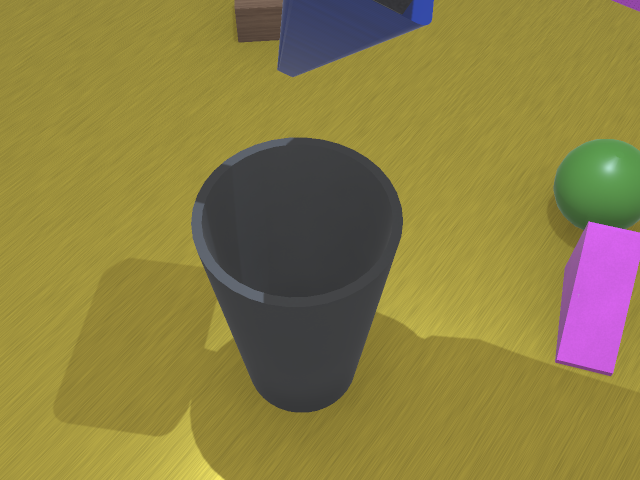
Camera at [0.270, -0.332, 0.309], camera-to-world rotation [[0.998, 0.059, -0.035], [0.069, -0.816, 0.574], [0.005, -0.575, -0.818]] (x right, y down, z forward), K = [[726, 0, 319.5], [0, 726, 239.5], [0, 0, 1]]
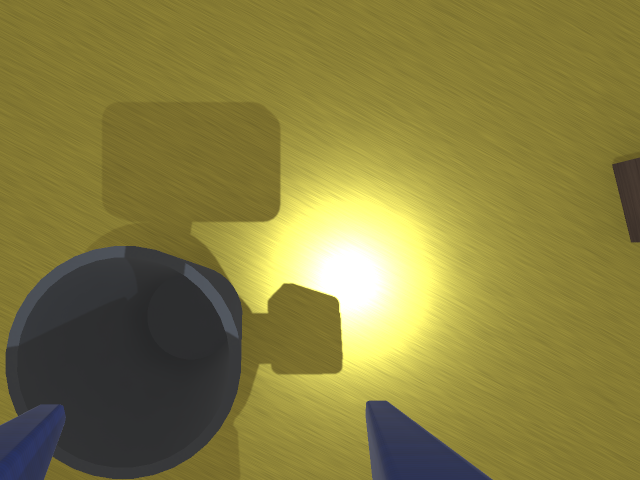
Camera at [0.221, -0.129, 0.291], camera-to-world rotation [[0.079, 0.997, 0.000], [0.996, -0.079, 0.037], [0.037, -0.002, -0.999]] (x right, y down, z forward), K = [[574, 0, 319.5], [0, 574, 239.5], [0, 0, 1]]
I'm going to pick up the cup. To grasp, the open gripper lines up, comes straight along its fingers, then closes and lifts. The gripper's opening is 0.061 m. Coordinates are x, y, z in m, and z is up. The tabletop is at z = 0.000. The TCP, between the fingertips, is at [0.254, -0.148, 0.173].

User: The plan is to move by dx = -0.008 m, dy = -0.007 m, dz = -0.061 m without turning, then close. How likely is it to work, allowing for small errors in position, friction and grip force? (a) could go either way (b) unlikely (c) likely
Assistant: a

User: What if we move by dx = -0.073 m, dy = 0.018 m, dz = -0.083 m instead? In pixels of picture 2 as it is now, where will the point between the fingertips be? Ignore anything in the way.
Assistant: [285, 128]

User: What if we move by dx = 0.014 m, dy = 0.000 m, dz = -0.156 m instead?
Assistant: [265, 343]

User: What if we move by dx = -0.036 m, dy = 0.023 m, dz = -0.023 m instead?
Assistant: [314, 227]

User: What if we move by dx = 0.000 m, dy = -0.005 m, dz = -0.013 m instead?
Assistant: [203, 394]

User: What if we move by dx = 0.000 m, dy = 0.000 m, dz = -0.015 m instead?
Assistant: [226, 390]

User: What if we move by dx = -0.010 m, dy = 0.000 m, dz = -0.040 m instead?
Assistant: [235, 332]
